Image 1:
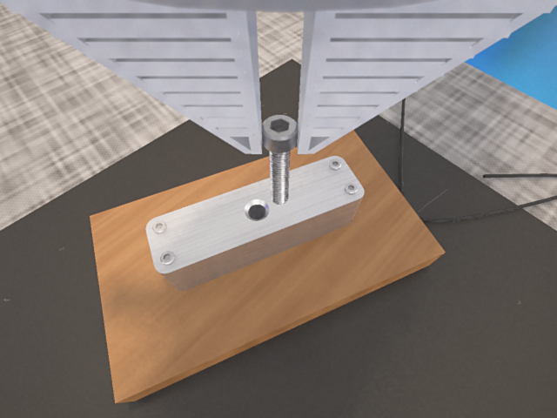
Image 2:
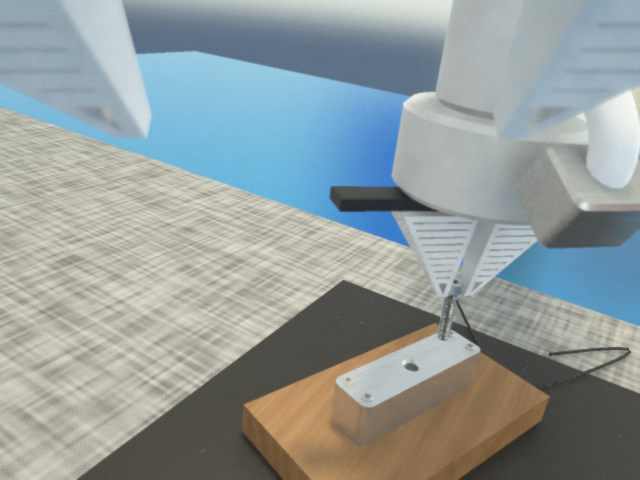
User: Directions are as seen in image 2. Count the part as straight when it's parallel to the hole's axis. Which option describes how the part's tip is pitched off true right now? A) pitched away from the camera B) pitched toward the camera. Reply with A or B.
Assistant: B
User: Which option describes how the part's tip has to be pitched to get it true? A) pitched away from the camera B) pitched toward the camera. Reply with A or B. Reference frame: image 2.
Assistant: A
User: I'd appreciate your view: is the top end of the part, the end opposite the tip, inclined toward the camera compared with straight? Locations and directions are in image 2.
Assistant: No
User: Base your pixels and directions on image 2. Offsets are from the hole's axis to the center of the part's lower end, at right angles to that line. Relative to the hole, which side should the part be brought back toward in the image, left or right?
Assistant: Left
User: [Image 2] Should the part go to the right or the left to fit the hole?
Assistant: It should go to the left.
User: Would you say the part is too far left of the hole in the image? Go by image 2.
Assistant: No
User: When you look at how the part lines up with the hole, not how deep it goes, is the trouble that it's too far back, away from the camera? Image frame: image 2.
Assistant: No
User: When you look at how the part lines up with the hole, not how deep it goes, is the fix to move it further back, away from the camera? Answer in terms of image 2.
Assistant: Yes
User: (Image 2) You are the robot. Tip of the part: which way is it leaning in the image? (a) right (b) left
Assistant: a
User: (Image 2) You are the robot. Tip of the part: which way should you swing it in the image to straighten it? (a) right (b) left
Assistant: b
